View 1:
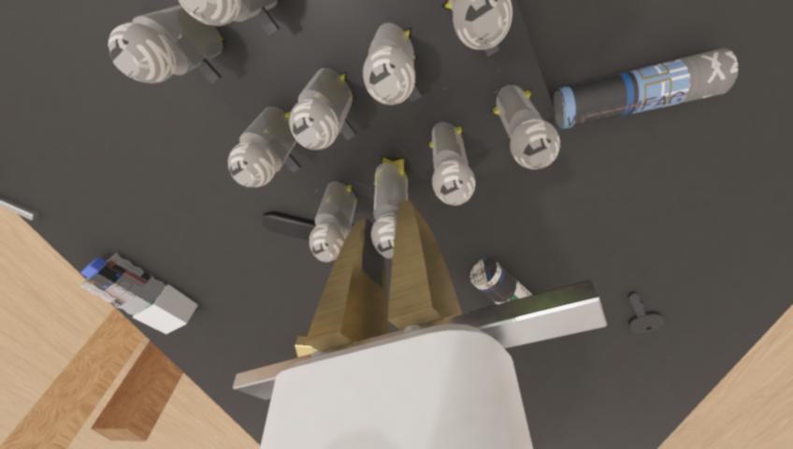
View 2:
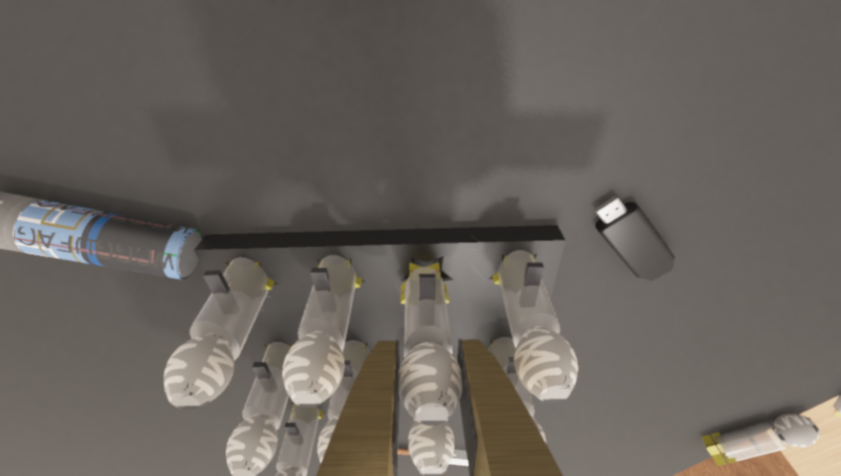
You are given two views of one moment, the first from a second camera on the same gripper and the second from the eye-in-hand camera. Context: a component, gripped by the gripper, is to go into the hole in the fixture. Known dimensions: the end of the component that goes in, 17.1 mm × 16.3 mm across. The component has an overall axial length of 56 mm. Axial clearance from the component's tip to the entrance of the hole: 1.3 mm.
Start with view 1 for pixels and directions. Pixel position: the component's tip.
[391, 168]

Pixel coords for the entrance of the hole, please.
[391, 169]

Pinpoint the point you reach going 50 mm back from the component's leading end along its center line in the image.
[391, 241]

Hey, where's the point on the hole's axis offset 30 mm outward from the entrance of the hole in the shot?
[387, 202]

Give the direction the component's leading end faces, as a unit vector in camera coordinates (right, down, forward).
[0.00, -0.74, 0.68]

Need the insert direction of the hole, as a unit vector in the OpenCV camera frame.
[0.05, -0.64, 0.77]

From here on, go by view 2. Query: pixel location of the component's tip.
[424, 278]

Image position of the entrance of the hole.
[426, 273]

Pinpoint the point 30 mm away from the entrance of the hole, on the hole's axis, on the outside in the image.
[428, 340]

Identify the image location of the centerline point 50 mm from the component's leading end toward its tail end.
[430, 393]

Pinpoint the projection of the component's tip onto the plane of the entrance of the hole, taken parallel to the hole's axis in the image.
[423, 275]

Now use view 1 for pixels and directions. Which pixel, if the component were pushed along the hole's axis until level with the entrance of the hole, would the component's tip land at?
[392, 167]

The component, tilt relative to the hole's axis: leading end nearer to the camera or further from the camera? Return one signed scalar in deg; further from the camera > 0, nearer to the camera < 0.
-7.4

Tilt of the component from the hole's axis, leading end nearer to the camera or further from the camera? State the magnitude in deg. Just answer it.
nearer, 7.4 degrees

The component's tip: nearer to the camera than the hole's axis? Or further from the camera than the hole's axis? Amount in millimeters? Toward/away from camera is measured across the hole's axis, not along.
nearer, 1.5 mm

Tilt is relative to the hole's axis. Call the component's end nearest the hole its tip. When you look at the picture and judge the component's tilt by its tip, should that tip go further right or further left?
The tip should go further right.

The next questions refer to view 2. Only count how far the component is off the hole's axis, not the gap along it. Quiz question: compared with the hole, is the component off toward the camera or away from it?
Away from it

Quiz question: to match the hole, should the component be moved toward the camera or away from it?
Toward it
